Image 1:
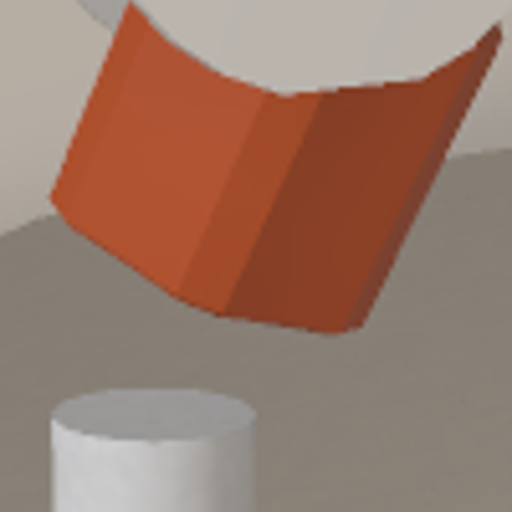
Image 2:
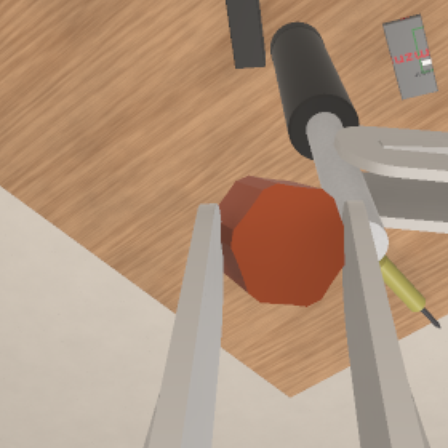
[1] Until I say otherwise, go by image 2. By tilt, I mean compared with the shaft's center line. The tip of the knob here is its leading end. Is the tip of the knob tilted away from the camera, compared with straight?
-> Yes
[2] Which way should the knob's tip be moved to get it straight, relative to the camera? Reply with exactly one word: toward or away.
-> toward
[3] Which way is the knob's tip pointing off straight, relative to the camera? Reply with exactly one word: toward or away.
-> away
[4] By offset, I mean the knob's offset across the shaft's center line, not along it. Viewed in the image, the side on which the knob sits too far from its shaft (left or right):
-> Left
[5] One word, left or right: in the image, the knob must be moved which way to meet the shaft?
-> right
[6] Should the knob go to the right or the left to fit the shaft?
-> It should go to the right.
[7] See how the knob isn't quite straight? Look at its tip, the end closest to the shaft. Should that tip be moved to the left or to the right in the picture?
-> Right
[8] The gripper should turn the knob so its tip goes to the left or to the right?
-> So the tip goes to the right.
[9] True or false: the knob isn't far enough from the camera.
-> True
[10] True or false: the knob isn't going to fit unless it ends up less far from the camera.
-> False
